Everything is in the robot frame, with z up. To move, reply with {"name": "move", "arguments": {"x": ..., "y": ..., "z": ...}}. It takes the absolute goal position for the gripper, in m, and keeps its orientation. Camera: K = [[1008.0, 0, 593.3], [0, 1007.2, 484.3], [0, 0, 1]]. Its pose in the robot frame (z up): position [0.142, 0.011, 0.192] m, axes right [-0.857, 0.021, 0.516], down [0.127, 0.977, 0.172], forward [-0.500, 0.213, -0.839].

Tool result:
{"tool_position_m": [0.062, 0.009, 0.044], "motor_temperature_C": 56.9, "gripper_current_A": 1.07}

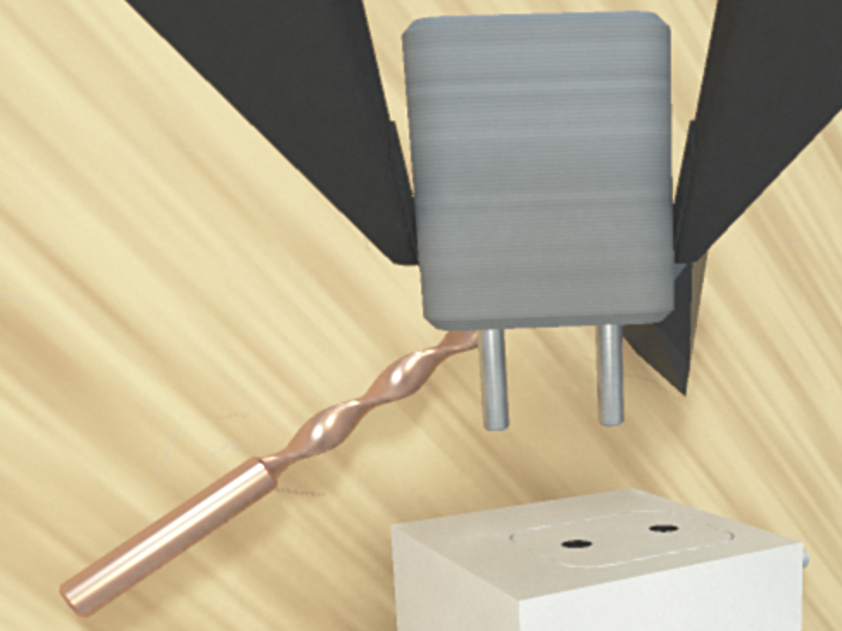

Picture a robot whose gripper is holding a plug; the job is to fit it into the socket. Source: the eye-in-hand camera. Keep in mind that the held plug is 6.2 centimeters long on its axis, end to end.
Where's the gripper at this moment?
[0.062, 0.009, 0.044]
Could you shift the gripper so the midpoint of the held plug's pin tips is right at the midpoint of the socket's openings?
{"name": "move", "arguments": {"x": 0.045, "y": 0.032, "z": 0.037}}
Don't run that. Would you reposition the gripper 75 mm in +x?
{"name": "move", "arguments": {"x": 0.137, "y": 0.009, "z": 0.044}}
